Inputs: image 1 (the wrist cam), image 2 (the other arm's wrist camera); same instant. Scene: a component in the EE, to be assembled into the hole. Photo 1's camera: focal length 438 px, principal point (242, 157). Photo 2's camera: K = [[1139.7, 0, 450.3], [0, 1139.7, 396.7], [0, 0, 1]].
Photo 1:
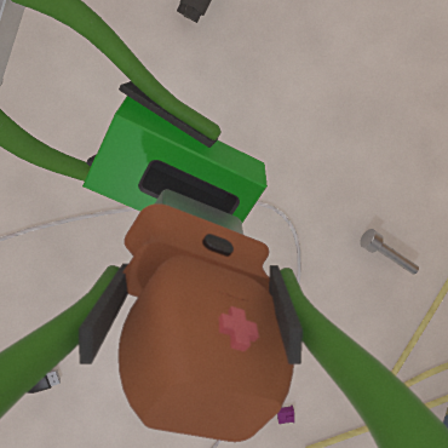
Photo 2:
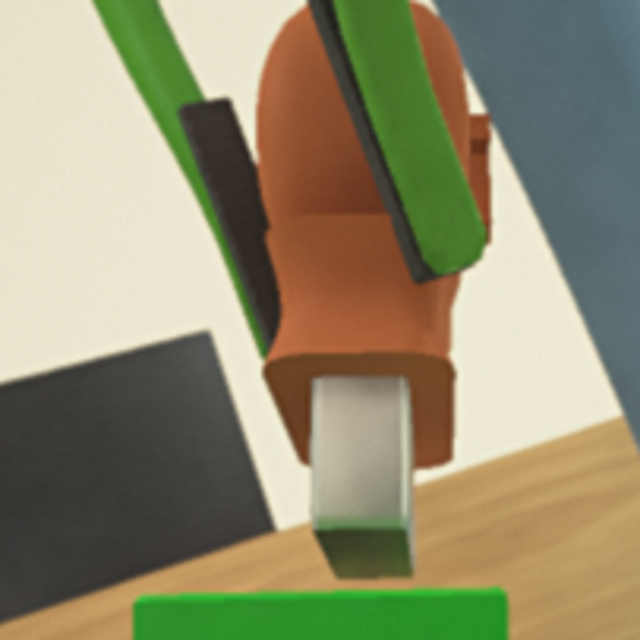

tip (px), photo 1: (196, 214)
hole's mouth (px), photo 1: (189, 194)
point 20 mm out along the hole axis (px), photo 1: (182, 231)
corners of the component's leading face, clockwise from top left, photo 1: (165, 188), (239, 218), (225, 237), (151, 209)
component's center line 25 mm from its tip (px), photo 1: (201, 271)
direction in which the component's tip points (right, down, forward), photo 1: [-0.14, -0.53, 0.84]
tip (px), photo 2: (367, 556)
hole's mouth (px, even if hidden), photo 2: (337, 595)
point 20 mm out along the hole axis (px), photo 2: (337, 408)
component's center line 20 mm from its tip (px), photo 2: (368, 385)
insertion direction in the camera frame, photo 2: [0.02, 0.98, -0.18]
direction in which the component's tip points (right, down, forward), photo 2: [0.02, 0.94, -0.33]
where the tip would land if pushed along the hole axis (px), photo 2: (368, 595)
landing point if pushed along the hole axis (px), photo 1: (197, 206)

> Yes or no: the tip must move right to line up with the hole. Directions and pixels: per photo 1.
no

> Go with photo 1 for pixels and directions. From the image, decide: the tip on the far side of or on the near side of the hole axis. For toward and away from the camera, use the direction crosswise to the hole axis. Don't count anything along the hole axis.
far side

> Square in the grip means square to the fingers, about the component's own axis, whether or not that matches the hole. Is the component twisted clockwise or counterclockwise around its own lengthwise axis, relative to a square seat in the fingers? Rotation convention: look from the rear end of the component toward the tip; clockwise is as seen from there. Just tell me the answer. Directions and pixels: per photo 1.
clockwise

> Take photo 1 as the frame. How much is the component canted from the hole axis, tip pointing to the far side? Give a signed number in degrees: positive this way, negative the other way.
-3.5

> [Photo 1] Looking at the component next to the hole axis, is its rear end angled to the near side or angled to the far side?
far side

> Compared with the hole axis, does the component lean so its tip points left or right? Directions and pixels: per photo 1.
left

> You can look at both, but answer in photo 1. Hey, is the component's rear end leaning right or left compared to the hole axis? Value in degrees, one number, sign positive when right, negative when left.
8.3

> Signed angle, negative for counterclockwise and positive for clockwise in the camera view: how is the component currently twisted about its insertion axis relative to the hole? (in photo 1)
3.0°

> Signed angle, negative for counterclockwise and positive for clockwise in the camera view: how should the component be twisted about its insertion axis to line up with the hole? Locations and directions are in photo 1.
-3.0°

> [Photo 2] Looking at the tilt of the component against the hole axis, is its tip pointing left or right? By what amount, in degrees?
0.9° left

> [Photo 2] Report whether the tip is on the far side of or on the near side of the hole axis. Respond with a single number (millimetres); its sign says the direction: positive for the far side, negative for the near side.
4
